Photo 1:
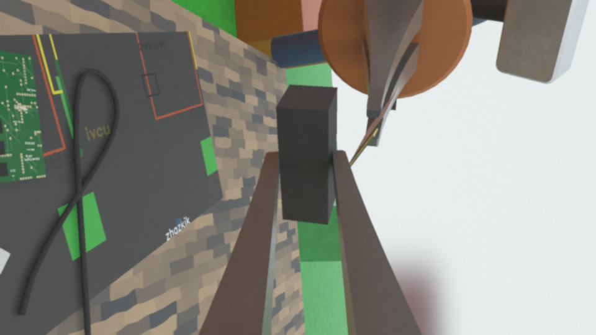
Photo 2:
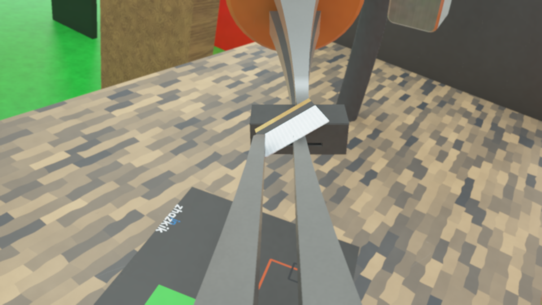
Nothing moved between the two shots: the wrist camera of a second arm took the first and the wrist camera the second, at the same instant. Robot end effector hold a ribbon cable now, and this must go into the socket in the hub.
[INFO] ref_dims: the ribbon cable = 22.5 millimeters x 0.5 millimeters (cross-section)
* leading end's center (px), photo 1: (356, 158)
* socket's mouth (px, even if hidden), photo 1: (307, 148)
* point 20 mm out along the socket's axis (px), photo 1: (319, 120)
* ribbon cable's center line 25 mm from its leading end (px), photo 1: (380, 114)
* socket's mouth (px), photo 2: (292, 144)
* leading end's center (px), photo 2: (281, 114)
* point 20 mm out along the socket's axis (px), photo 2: (293, 174)
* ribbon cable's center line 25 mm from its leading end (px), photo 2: (294, 136)
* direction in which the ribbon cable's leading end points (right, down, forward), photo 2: [-0.13, -0.35, 0.93]
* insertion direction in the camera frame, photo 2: [0.02, -0.54, 0.84]
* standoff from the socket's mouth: 4 mm
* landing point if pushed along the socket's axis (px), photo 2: (281, 109)
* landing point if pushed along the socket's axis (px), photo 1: (355, 164)

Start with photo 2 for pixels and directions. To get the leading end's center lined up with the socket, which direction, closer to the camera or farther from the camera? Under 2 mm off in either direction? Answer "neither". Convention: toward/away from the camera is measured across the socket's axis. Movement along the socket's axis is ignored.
farther

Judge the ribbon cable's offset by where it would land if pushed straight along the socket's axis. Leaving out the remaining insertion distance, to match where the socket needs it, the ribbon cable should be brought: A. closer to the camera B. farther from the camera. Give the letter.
B

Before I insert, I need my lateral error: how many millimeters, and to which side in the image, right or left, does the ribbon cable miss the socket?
3 mm, left

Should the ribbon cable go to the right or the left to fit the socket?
It should go to the right.

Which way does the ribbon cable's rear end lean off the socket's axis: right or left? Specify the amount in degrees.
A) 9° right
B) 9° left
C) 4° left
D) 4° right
A

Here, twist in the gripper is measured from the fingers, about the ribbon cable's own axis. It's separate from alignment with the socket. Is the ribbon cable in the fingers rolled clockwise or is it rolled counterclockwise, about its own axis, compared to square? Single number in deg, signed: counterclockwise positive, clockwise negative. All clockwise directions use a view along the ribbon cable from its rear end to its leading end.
+29

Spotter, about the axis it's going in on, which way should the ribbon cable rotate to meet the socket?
Clockwise

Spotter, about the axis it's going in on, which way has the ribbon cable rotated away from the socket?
Counterclockwise

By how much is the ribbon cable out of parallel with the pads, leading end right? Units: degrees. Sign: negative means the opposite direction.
-9

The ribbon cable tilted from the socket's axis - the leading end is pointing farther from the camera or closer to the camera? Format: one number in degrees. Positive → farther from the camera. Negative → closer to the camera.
+12

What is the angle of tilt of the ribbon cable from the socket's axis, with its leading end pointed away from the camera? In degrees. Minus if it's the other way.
+12
